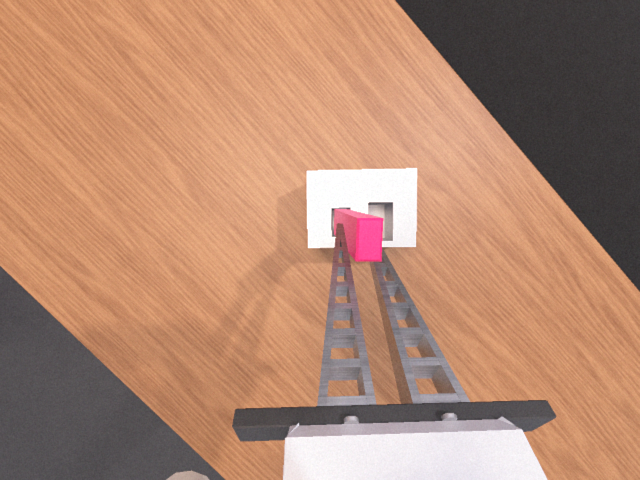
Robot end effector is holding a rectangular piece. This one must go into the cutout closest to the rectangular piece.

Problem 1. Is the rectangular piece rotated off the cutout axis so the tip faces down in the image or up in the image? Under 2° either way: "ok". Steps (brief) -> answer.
Tip at (341, 221)
50 mm back along its center line: (350, 227)
If it were straight, that would be at (343, 221)
The difference has a component of 5.9 px down in the image
At about 1.39 px/mm, that's 5.9 / 1.39 = 4.2 mm
Its rear end leans asin(4.2 / 50) = 5° that way, so its tip points up in the image
Final answer: up

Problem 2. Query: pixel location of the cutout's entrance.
(341, 222)

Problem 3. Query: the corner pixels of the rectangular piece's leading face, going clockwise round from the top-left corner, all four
(335, 210), (347, 210), (347, 232), (335, 232)

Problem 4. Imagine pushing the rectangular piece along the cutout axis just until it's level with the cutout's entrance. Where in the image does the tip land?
(341, 221)

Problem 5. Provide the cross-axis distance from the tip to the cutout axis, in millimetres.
0.4 mm
